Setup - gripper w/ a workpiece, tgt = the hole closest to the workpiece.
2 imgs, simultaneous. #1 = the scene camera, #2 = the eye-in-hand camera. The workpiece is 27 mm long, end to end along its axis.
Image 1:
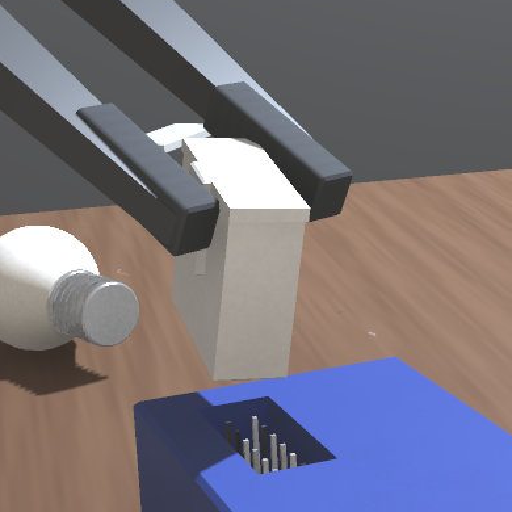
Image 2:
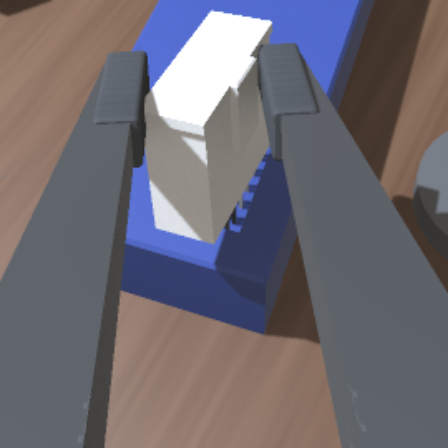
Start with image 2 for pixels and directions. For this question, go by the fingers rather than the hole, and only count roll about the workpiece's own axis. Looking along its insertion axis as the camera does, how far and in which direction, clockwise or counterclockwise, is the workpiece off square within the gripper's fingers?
It's 25° clockwise off square in the fingers.
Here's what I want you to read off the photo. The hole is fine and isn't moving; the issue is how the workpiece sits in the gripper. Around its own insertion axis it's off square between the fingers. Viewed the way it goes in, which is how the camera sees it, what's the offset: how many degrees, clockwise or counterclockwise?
25 degrees clockwise
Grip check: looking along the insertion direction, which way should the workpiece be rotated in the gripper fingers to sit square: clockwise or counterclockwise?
Counterclockwise
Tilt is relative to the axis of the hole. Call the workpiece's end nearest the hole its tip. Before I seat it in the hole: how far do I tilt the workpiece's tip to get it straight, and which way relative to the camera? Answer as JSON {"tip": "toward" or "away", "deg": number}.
{"tip": "away", "deg": 12}
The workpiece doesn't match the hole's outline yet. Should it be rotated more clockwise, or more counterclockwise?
It should be rotated more counterclockwise.
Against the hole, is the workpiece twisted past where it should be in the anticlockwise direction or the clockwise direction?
clockwise
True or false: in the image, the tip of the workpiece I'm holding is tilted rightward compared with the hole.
True
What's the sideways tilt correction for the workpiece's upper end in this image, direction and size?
Right, 2°
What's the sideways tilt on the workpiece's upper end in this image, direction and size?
Left, 2°
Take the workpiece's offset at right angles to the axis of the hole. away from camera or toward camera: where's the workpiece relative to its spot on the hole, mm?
toward camera, 12.2 mm
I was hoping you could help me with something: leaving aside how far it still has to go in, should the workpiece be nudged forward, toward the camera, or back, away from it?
back
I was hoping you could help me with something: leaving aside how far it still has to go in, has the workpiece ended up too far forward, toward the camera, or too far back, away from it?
forward
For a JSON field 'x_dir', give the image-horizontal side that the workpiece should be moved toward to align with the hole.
right
